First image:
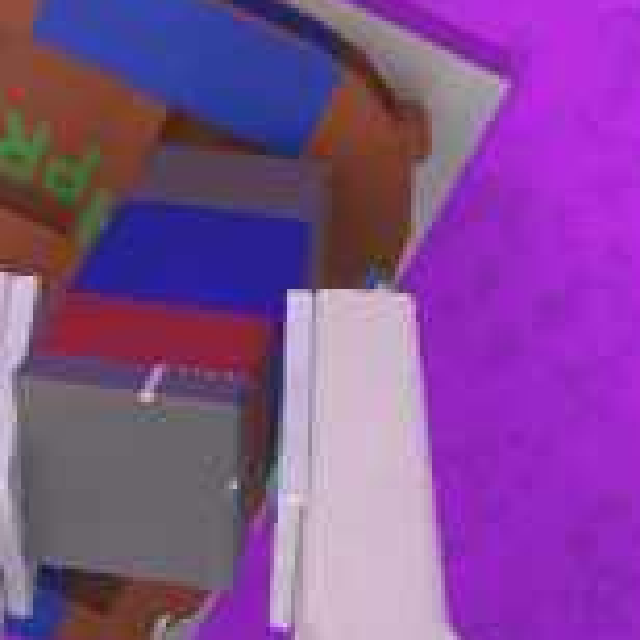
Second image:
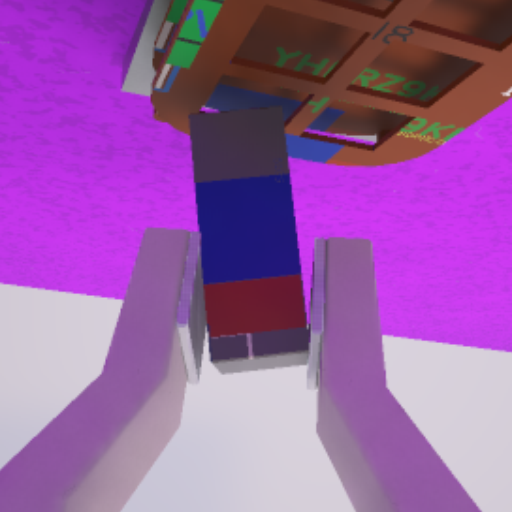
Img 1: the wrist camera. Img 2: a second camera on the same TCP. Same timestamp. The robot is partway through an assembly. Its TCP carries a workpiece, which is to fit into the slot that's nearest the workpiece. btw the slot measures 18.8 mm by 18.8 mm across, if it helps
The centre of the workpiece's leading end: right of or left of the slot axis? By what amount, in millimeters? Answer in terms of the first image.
right, 3 mm
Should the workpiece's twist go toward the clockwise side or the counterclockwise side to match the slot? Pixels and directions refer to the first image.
clockwise
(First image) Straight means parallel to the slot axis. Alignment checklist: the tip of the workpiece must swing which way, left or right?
left
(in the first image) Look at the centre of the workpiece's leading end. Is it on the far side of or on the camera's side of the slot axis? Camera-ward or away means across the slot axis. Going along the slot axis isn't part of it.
camera's side
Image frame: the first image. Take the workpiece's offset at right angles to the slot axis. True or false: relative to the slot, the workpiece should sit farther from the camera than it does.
True
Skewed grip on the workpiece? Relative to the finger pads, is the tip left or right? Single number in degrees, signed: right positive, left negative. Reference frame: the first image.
9
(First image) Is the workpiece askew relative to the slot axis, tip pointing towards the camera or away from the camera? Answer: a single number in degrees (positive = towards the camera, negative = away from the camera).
1
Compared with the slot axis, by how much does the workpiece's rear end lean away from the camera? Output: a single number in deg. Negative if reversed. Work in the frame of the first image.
1
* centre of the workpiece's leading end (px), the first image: [242, 232]
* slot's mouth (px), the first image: [218, 217]
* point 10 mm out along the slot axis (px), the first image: [209, 259]
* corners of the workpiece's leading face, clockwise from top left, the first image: [159, 141], [332, 162], [321, 318], [158, 297]
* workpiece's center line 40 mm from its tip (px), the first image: [148, 437]
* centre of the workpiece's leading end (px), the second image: [238, 130]
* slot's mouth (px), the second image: [253, 106]
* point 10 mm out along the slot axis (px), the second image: [252, 152]
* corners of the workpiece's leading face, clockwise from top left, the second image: [188, 113], [281, 104], [283, 144], [200, 152]
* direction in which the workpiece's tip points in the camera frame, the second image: [-0.12, -0.97, 0.20]
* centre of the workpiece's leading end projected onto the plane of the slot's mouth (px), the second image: [239, 107]
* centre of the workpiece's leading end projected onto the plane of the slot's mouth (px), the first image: [246, 212]
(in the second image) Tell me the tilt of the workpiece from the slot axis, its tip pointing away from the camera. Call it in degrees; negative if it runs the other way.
1
